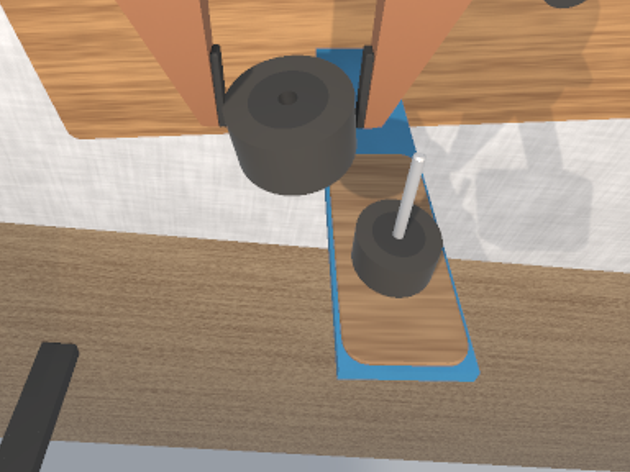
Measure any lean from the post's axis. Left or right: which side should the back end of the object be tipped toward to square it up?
Right
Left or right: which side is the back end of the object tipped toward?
Left
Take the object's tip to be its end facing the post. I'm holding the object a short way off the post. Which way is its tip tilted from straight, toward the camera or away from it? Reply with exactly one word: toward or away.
away
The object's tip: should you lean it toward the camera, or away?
toward
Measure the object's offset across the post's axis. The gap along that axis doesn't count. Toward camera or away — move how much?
21 mm away from the camera.
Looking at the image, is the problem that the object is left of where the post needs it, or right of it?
It's left of it.
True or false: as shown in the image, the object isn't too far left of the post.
False
